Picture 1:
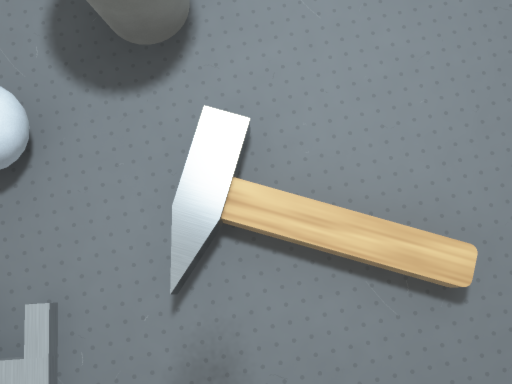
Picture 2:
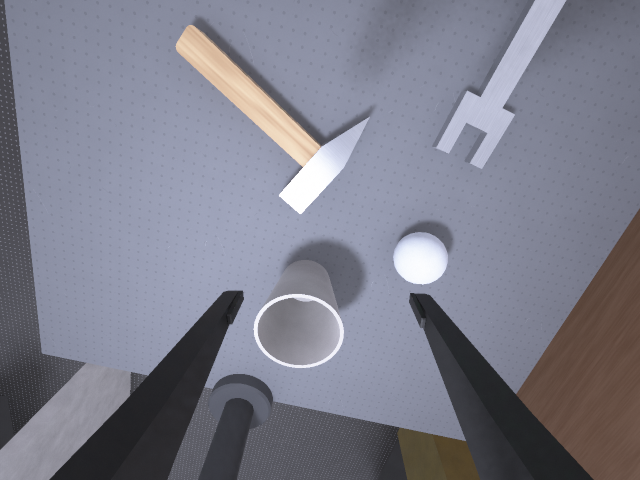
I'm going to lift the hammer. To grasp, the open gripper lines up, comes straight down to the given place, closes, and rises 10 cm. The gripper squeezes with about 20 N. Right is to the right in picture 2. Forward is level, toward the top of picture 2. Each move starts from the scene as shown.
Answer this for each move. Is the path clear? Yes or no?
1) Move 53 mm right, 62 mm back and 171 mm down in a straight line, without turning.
Yes
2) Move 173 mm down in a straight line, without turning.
Yes
